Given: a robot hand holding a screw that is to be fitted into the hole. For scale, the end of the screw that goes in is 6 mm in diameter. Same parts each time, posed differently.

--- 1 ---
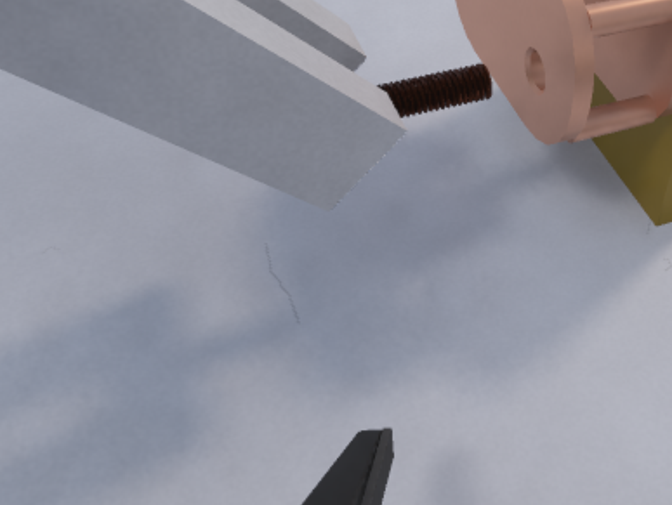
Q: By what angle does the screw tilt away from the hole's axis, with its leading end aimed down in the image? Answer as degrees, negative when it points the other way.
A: 0

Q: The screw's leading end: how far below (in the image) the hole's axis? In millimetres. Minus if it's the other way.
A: -0.1

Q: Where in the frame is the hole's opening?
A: (534, 71)

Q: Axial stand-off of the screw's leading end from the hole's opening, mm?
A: 8.6 mm

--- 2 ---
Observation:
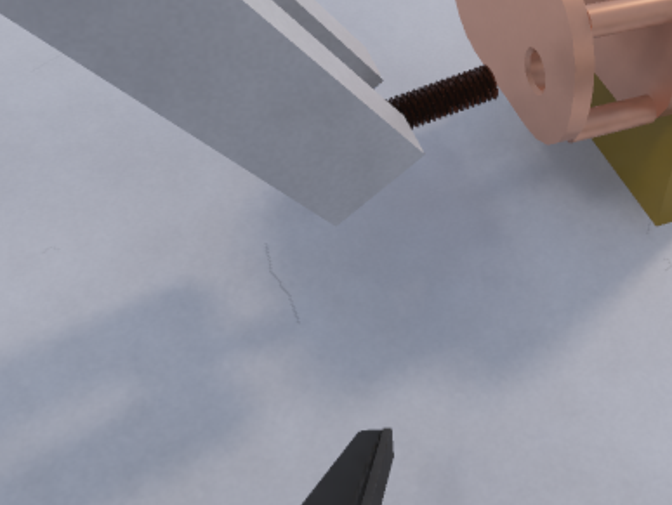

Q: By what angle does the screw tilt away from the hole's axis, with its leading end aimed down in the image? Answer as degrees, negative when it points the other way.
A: -7

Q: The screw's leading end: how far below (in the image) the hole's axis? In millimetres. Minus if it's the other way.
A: 0.1

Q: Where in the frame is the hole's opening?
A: (534, 71)

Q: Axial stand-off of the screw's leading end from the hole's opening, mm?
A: 7.8 mm
